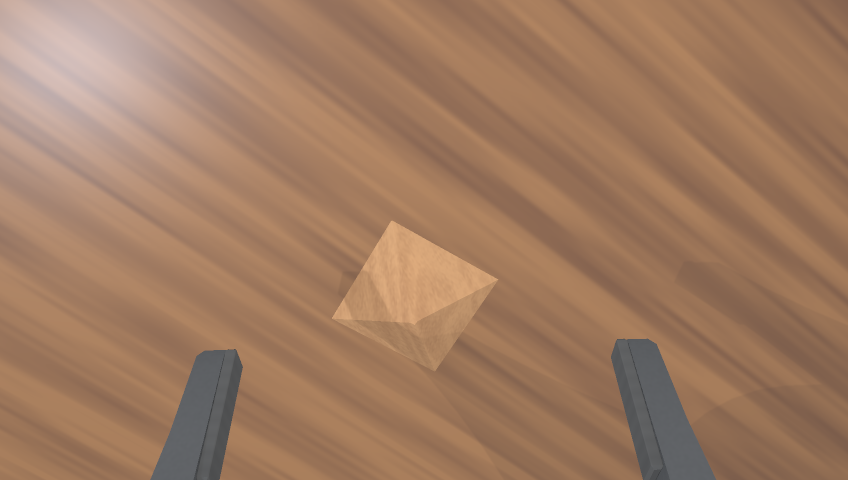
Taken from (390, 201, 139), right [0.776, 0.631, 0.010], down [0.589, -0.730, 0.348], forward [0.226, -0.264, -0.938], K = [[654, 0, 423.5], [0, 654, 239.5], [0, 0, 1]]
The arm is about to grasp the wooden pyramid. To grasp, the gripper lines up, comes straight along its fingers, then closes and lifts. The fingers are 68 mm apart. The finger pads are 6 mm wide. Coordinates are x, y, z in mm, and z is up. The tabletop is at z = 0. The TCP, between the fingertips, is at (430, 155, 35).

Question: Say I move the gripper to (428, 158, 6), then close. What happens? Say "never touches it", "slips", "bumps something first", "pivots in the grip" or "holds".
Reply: slips

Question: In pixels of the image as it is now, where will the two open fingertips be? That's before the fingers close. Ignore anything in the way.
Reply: (274, 275) and (581, 267)

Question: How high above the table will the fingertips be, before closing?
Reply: 6 mm
